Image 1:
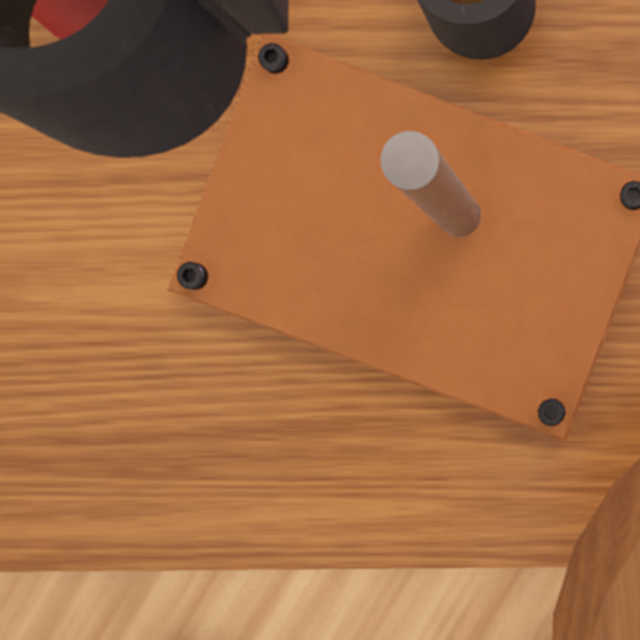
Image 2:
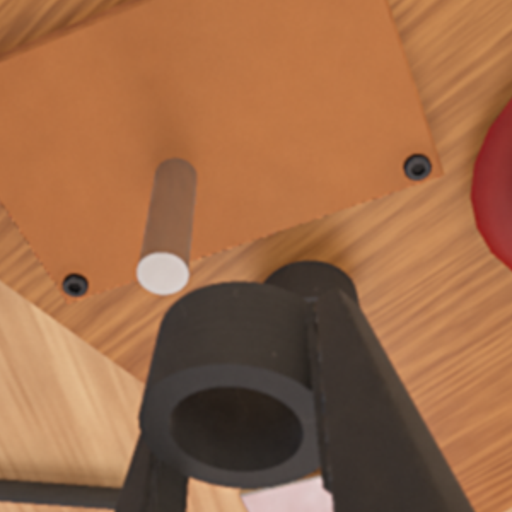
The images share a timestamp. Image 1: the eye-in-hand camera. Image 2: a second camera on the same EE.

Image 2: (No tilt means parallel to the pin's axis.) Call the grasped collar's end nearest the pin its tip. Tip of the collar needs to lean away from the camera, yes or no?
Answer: Yes
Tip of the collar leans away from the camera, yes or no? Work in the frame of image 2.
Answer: No
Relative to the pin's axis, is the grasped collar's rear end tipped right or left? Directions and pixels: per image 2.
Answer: Left
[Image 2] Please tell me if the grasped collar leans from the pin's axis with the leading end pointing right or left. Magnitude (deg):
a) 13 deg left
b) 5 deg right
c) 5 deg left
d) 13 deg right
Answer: b
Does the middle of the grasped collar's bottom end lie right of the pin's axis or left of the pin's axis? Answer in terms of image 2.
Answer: Right
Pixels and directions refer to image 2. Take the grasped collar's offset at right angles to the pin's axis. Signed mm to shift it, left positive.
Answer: 15.1 mm
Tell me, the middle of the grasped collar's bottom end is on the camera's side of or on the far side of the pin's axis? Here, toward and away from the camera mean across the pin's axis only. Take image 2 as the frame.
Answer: Camera's side
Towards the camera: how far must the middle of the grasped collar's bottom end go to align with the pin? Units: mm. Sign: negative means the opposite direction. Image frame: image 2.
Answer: -15.1
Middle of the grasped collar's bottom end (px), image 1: (121,39)
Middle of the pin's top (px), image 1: (409,160)
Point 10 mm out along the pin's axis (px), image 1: (390,138)
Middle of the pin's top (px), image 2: (162,273)
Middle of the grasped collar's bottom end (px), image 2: (246,345)
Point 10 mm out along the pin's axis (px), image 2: (158,306)
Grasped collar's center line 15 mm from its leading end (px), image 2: (236,426)
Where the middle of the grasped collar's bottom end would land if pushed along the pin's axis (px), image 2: (246,214)
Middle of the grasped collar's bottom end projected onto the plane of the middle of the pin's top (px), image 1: (286,153)
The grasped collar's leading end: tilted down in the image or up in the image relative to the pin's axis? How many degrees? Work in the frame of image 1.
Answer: 0 deg
